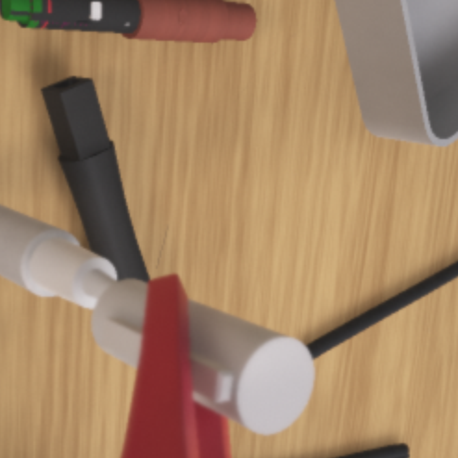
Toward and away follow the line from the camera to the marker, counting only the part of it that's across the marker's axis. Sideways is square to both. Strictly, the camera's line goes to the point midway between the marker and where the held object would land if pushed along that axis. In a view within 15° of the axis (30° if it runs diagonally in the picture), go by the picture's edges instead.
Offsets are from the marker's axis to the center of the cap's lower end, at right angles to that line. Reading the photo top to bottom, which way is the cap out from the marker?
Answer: Toward the bottom

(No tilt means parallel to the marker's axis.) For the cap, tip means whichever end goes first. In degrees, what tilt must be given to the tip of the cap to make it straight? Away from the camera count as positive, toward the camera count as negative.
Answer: -5°
